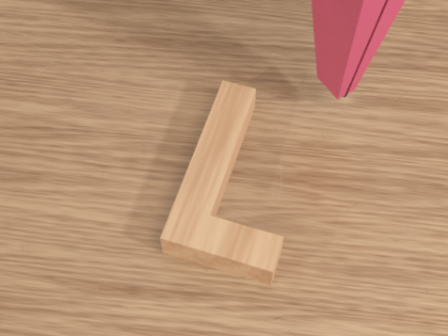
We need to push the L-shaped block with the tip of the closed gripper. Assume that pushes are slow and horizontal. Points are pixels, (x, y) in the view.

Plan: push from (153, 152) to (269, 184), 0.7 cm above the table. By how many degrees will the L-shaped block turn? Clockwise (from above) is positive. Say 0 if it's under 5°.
47
